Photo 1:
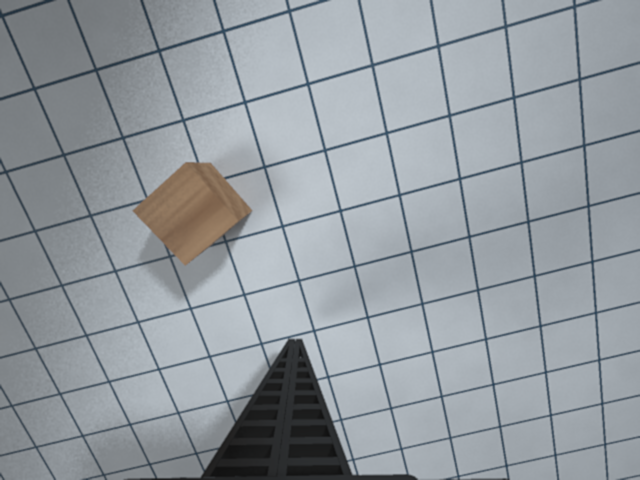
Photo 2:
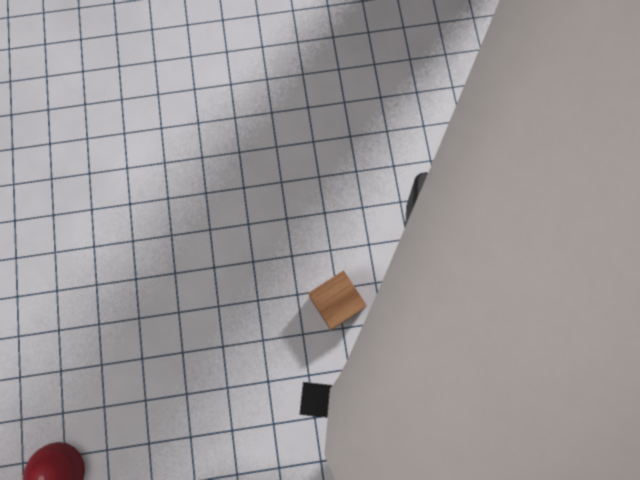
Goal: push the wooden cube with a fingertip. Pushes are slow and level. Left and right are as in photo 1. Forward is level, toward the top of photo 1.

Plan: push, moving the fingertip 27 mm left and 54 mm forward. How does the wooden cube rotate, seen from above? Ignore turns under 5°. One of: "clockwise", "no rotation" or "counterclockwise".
counterclockwise
